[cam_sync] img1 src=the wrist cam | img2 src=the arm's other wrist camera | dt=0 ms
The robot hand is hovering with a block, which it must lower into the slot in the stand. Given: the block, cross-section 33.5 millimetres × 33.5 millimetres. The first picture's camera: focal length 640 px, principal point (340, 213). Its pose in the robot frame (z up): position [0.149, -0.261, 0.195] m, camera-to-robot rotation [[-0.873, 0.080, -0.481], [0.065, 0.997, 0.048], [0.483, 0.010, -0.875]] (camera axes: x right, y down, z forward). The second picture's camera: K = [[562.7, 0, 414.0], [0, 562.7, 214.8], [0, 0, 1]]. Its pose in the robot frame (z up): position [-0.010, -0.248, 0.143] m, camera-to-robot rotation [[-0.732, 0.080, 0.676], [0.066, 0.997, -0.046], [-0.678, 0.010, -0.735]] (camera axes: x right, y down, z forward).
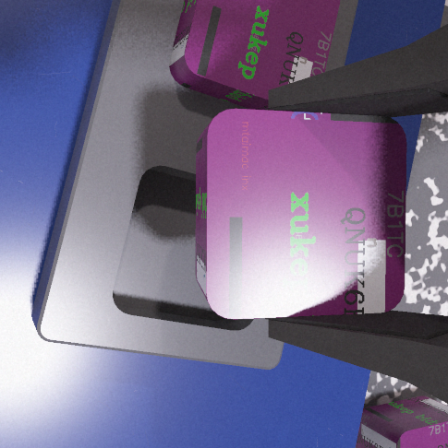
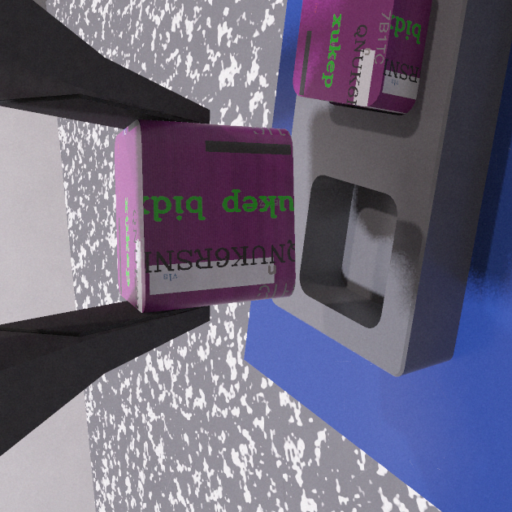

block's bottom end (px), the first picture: (279, 211)
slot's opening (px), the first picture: (200, 250)
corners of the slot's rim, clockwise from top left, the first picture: (144, 160), (281, 197), (251, 333), (107, 311)
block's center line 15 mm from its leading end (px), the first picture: (295, 212)
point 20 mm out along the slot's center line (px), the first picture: (227, 256)
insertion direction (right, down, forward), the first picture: [-0.48, -0.01, 0.88]
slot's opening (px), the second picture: (343, 248)
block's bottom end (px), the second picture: (263, 212)
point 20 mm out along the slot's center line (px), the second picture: (279, 252)
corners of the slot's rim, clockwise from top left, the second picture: (313, 171), (400, 197), (378, 334), (297, 290)
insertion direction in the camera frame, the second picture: [0.68, -0.01, 0.74]
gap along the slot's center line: 29 mm
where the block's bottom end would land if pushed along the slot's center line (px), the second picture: (363, 212)
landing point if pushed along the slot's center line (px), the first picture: (232, 210)

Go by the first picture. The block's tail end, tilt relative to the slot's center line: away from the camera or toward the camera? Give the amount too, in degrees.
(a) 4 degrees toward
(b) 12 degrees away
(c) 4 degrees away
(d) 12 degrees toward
d

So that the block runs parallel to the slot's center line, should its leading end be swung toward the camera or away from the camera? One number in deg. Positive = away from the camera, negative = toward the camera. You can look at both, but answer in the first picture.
-12

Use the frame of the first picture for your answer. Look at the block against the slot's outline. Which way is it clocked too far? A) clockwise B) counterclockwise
B

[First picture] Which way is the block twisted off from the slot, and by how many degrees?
Counterclockwise, 13°

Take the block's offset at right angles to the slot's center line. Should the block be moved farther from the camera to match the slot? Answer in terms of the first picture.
No

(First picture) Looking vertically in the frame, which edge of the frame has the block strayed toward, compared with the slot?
The top edge

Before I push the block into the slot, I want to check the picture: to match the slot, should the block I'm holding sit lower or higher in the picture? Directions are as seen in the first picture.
lower

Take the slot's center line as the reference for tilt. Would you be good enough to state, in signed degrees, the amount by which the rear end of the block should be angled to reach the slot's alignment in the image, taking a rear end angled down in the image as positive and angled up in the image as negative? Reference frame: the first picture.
-2°

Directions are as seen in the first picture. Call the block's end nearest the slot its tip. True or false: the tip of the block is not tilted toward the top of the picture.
False

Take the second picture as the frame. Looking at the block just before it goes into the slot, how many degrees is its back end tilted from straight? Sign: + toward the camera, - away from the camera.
-13°

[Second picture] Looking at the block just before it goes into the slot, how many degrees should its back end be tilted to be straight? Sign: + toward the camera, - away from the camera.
+13°
